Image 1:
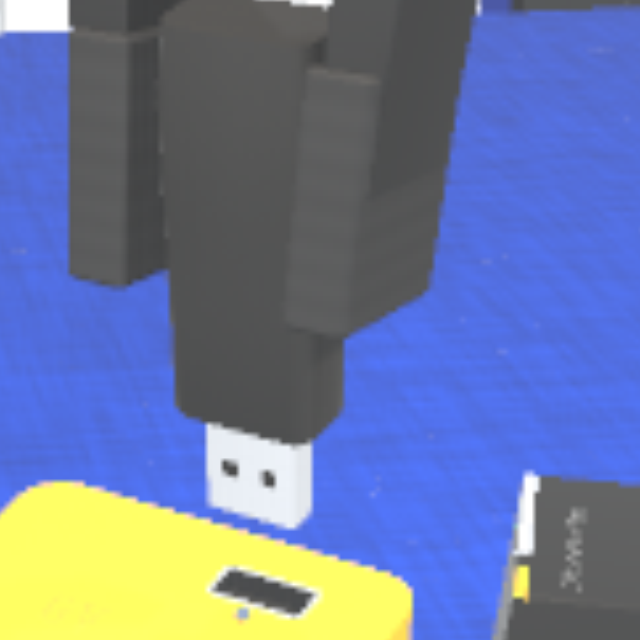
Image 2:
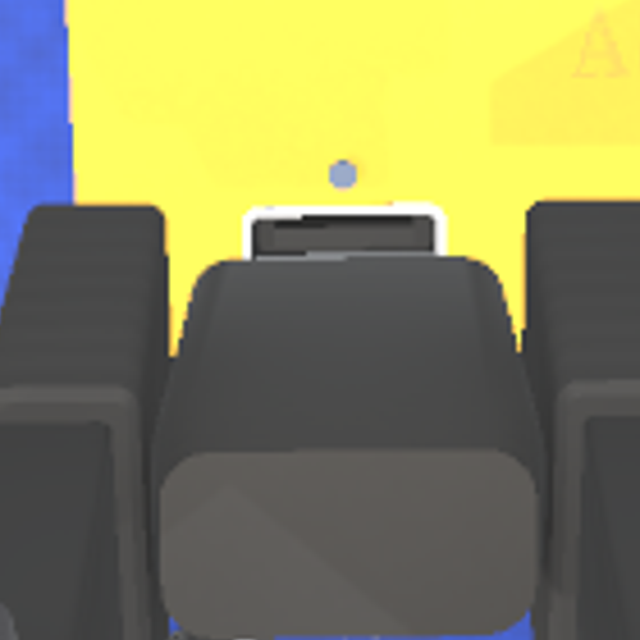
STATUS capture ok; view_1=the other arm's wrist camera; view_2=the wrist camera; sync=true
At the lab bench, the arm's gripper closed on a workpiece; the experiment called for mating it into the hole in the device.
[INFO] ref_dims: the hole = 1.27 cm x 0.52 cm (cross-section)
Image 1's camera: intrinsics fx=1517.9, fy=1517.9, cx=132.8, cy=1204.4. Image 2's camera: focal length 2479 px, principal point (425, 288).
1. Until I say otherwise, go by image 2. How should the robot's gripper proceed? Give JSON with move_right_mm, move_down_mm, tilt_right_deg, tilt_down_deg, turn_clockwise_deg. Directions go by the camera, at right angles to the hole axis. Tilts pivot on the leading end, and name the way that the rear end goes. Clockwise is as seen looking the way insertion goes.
{"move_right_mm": -0.2, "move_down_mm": 0.2, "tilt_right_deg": 0, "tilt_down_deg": 0, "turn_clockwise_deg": -1}
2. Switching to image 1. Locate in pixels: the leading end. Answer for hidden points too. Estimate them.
(259, 508)
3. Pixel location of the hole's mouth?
(263, 592)
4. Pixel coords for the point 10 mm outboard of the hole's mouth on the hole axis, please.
(262, 519)
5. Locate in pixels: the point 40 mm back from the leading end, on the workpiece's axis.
(254, 133)
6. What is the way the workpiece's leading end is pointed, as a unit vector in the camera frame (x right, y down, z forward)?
[0.08, 0.55, 0.83]
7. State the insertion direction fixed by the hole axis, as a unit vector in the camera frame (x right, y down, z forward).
[0.08, 0.55, 0.83]
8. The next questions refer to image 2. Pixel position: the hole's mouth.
(344, 251)
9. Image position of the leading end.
(348, 287)
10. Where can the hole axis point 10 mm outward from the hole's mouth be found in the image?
(344, 285)
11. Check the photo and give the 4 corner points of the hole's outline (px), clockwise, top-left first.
(251, 216), (436, 213), (437, 286), (253, 290)
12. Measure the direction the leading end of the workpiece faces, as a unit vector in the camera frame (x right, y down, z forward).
[-0.03, -0.23, 0.97]
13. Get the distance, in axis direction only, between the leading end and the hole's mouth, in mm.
11.5 mm
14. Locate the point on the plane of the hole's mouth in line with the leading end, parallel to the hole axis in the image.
(347, 248)
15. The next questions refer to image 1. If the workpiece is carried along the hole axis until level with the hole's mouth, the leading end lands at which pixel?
(261, 592)
